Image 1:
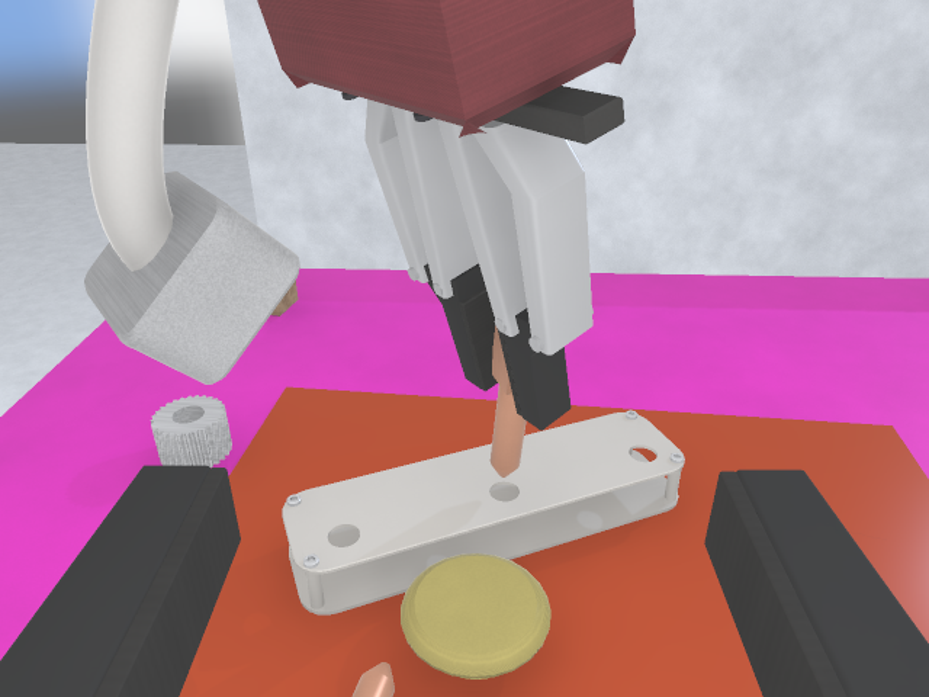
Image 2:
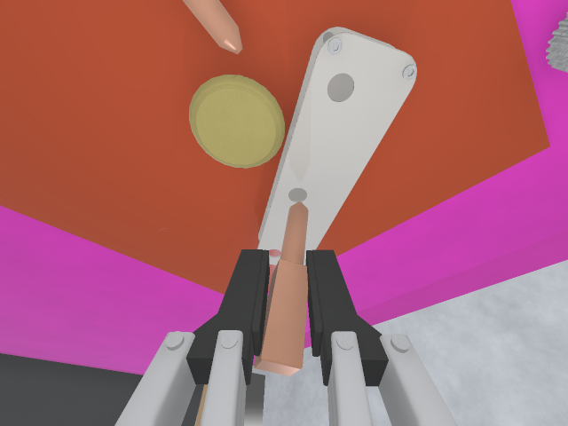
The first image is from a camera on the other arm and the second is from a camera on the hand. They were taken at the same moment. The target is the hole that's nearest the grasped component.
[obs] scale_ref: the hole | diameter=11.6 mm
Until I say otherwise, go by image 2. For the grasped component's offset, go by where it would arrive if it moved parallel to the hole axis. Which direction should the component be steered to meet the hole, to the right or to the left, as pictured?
It should be steered to the left.

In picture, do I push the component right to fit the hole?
No

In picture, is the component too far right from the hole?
Yes

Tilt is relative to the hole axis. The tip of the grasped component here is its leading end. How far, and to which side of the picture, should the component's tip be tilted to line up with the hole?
7.2° to the left
